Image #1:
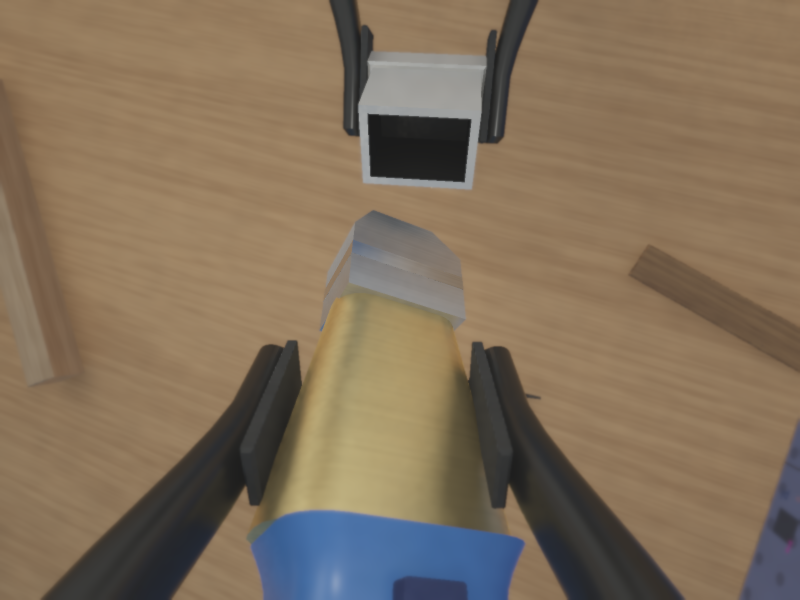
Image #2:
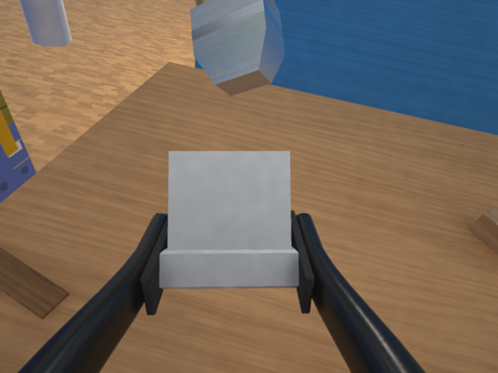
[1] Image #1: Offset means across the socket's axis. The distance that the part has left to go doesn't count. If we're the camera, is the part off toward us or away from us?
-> away from us

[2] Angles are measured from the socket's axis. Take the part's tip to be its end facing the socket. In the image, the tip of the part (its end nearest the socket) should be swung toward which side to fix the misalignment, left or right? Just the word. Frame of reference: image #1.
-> right

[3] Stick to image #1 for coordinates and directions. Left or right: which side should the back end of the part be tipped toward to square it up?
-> Left

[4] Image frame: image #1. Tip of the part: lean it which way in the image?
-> Right

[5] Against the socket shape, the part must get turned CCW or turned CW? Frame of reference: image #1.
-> CCW

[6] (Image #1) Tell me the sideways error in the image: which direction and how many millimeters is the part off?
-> Left, 2 mm

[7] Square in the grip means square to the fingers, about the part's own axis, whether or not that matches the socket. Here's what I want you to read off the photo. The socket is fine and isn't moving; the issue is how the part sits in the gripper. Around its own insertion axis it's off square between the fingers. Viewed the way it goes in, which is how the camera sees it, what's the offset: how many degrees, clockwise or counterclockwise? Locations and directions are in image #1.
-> 26 degrees clockwise

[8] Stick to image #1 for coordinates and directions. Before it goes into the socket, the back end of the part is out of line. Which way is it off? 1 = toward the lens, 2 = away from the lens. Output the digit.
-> 2

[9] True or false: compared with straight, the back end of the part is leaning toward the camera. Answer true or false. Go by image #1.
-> false

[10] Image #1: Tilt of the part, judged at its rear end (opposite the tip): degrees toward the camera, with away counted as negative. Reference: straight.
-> -4°
